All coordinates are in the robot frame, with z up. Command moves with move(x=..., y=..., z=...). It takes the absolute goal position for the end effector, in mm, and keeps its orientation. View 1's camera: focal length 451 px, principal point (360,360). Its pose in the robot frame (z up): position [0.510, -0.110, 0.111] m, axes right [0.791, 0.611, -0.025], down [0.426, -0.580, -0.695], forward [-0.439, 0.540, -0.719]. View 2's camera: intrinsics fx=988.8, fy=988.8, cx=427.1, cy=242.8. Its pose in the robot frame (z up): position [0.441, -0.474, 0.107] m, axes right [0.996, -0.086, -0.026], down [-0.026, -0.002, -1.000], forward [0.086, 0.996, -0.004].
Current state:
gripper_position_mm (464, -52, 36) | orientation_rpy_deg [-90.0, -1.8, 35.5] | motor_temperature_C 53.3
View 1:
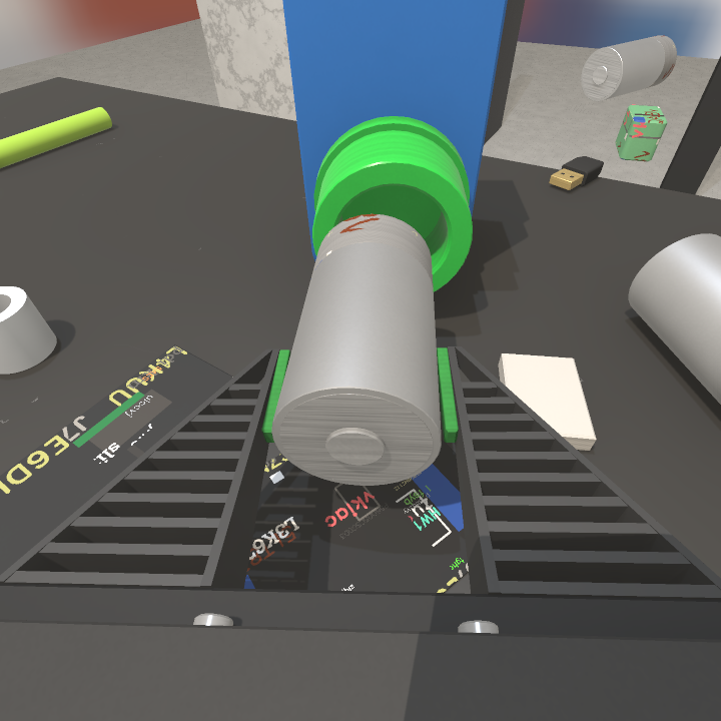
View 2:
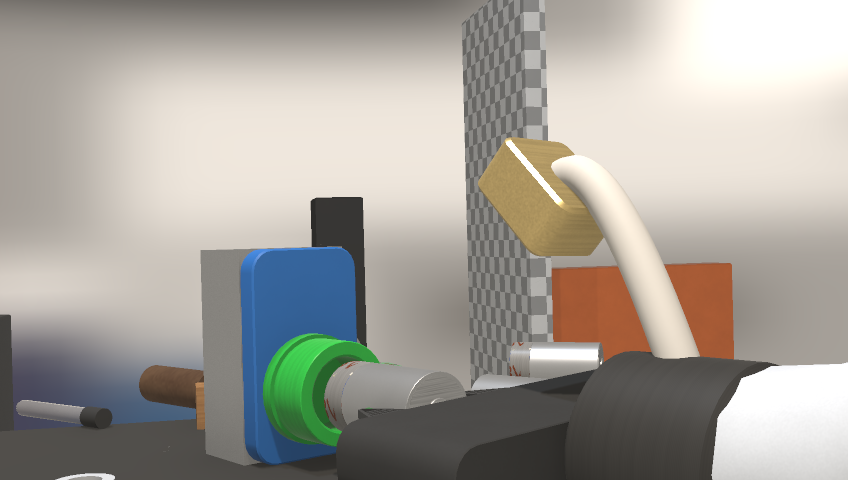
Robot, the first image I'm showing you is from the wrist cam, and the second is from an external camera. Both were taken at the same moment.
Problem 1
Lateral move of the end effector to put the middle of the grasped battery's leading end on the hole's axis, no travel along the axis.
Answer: move(x=468, y=-49, z=35)

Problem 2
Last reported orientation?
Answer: [-90.0, -1.8, 35.5]
